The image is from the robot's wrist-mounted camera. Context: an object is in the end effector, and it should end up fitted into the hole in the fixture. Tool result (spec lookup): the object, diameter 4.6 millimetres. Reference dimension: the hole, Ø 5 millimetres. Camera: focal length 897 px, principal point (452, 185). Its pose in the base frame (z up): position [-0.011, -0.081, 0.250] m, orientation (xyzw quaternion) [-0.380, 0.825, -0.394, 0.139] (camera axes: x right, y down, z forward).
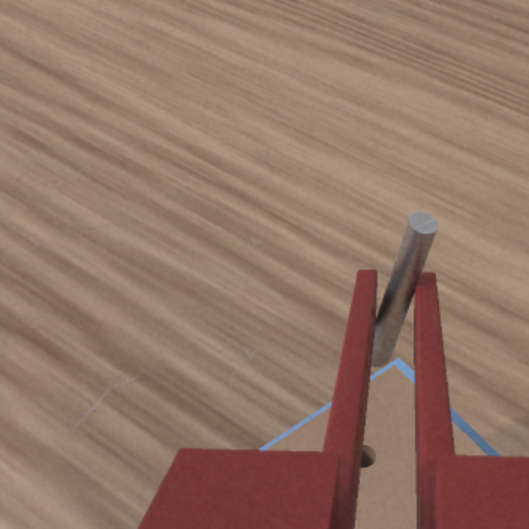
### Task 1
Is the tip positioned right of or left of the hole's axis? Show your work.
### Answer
Tip at (374, 364), hole at (363, 456)
Gap along the axis ≈ 23.2 mm
Pushed straight in, it lands at (373, 439)
Its miss has a component of 9.4 px right
Scale that way ≈ 5.24 px/mm
Offset = 9.4 / 5.24 = 1.8 mm
So: right

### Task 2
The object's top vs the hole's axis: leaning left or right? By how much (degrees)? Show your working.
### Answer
Tip at (374, 364)
30 mm back along its center line: (415, 248)
If it were straight, that would be at (377, 242)
The difference has a component of 37.8 px right
At about 6.46 px/mm, that's 37.8 / 6.46 = 5.9 mm
Its top leans asin(5.9 / 30) = 11° that way, so its tip points left
So: 11° right

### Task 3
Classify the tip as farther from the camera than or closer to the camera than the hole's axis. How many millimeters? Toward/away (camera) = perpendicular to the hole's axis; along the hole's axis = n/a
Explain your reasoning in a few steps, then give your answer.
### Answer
Tip at (374, 364), hole at (363, 456)
Gap along the axis ≈ 23.2 mm
Pushed straight in, it lands at (373, 439)
Its miss has a component of 16.3 px farther from the camera
Scale that way ≈ 4.56 px/mm
Offset = 16.3 / 4.56 = 3.6 mm
So: 3.6 mm farther

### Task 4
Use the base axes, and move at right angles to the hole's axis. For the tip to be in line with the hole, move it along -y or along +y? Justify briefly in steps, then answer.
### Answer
Move right ≈ -1.8 mm, along [-0.63, -0.78, 0.00]
Move farther from the camera ≈ -3.6 mm, along [0.78, -0.63, 0.00]
y: -1.8 × -0.78 + -3.6 × -0.63 = 3.7 mm
So: +y

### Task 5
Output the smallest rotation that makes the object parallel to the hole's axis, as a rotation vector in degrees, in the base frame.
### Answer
[-8, 8, 0]

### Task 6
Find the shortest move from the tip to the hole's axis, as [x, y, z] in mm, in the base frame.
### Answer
[-1.6, 3.7, 0.0]

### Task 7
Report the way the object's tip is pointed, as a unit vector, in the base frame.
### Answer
[0.13, 0.14, -0.98]
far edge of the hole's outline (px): (363, 444)
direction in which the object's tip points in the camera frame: [-0.26, 0.73, 0.63]
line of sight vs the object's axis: 39°
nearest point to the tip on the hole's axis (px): (364, 381)
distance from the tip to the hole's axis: 4.0 mm
